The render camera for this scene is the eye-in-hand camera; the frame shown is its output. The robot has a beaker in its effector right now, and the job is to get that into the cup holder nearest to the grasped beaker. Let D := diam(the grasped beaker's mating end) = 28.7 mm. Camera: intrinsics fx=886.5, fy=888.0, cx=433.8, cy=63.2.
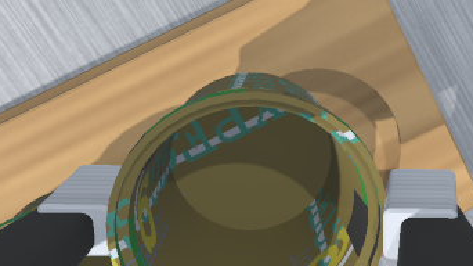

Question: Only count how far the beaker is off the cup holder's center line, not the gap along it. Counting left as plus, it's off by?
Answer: 11 mm
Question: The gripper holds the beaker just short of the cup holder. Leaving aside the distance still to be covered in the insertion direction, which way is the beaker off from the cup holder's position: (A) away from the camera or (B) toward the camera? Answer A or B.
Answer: B
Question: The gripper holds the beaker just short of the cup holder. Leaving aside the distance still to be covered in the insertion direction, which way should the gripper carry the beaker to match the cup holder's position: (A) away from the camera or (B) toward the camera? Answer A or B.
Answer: A
